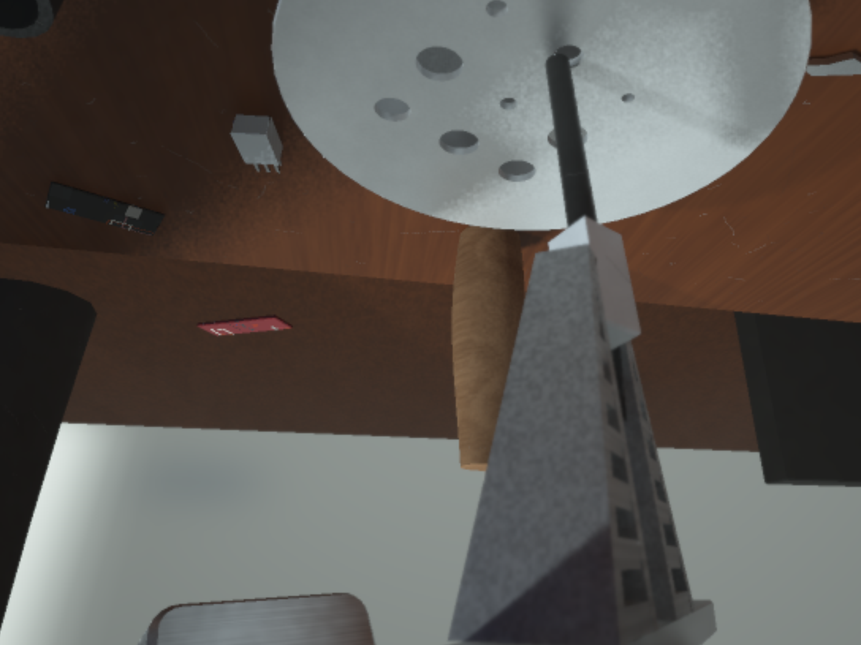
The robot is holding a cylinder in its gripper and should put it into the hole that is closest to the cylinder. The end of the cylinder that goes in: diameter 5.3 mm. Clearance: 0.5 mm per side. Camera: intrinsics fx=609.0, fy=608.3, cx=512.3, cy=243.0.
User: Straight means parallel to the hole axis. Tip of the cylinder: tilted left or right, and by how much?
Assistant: Left by 4.1°
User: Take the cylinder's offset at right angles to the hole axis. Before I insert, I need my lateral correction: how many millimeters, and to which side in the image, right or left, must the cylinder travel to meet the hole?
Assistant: 2.5 mm, right
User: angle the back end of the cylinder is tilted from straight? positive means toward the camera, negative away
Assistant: +8.2°
